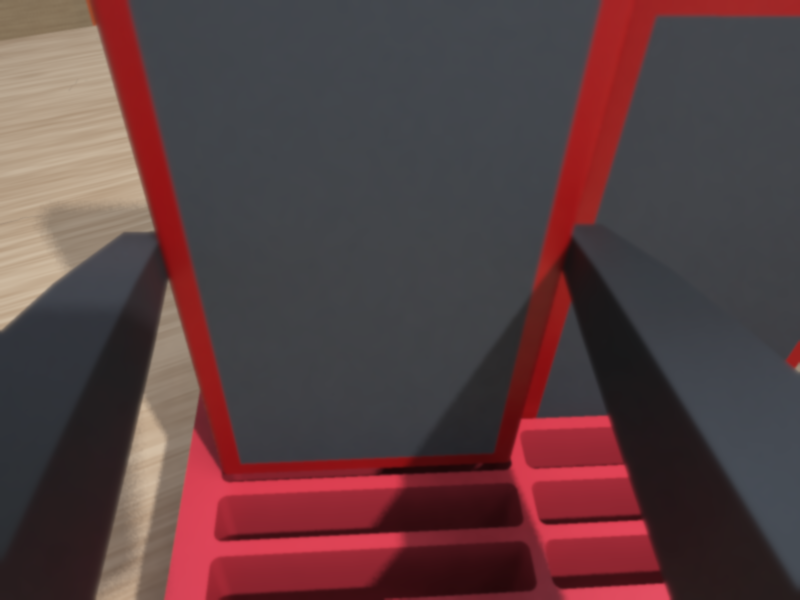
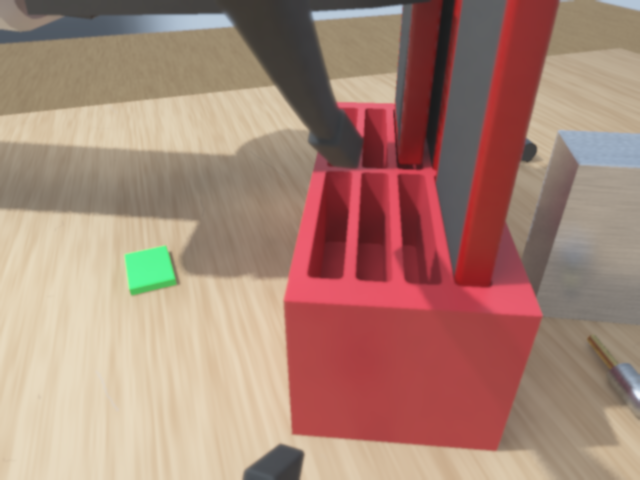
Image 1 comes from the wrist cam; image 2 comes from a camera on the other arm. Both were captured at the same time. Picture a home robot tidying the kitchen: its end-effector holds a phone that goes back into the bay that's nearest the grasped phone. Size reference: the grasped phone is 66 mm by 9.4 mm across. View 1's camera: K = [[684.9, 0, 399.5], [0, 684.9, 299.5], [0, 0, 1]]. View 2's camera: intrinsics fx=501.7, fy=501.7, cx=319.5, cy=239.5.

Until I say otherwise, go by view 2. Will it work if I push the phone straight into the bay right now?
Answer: Yes. It's lined up and straight, so push it straight in.
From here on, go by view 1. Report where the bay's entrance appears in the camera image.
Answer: [368, 455]
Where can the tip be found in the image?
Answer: [368, 452]
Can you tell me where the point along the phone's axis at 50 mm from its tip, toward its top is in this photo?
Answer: [368, 301]
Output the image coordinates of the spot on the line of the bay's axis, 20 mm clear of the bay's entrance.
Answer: [368, 405]
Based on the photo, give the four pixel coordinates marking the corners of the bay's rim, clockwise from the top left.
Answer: [225, 442], [505, 430], [513, 469], [220, 482]
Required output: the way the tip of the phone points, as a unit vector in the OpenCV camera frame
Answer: [-0.03, 0.71, 0.71]
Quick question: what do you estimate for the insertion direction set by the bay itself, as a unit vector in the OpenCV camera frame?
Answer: [-0.03, 0.71, 0.71]
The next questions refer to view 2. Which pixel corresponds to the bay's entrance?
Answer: [406, 135]
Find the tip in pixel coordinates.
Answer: [406, 132]
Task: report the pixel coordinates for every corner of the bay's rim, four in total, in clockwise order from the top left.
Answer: [392, 108], [414, 109], [424, 170], [396, 169]
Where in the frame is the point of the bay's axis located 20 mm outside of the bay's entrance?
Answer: [410, 92]
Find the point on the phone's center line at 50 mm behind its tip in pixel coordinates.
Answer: [418, 12]
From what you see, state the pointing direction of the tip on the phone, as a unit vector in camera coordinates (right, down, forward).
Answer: [0.01, 0.82, 0.57]
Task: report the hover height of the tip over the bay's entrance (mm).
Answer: 1.7 mm
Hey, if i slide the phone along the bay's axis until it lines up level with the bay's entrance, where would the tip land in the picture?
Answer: [406, 135]
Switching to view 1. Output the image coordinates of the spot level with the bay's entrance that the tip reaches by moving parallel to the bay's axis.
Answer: [368, 456]
